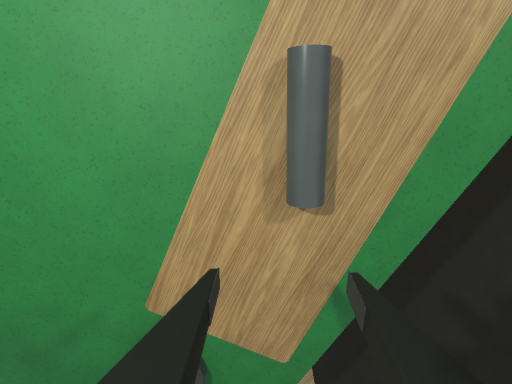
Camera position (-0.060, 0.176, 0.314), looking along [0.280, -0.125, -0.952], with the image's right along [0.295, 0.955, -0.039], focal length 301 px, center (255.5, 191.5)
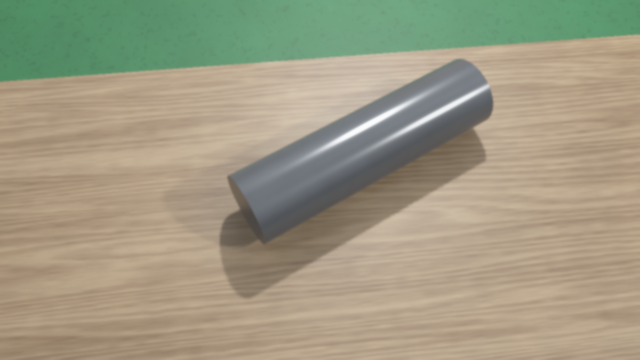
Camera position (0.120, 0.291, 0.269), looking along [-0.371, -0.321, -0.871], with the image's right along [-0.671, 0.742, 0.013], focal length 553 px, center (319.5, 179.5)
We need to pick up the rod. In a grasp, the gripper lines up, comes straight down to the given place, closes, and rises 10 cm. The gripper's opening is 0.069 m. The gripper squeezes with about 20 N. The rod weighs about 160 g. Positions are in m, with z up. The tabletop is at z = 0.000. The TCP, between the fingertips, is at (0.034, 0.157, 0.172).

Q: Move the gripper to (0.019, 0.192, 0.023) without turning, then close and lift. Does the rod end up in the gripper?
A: Yes

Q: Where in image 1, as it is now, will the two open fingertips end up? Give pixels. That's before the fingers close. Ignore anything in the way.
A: (271, 170) and (341, 171)
